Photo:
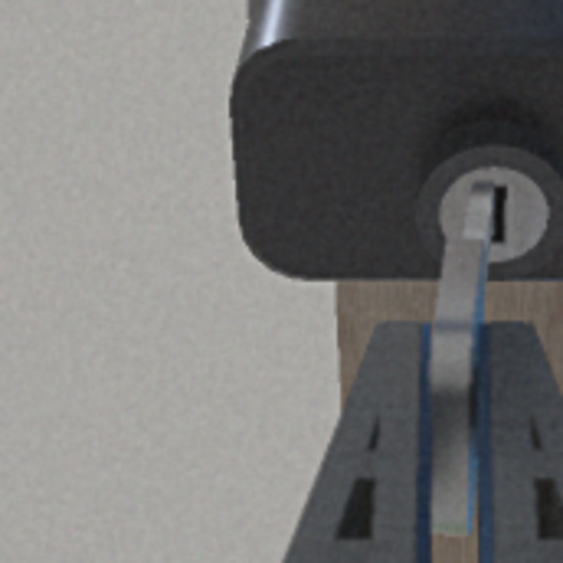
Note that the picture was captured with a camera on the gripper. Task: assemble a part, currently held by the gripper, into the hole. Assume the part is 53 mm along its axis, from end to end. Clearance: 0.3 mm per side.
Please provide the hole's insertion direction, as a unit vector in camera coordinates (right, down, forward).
[0.00, -0.52, 0.85]
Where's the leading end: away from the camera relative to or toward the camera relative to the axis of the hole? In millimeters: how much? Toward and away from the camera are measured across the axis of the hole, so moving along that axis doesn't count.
toward, 9.6 mm
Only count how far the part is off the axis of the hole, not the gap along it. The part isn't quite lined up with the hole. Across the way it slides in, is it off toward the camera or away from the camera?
toward
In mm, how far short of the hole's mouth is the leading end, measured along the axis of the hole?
10.8 mm
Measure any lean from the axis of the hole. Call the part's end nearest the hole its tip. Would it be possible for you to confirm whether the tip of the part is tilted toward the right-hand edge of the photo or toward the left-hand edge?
It is tilted toward the right-hand edge.
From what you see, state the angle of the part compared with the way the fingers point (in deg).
8.0°
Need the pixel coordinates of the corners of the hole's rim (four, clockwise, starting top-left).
x=481, y=185, x=506, y=185, x=505, y=244, x=481, y=244
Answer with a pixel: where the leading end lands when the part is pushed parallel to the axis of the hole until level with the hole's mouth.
x=482, y=150
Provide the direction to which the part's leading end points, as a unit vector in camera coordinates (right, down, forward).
[0.08, -0.52, 0.85]
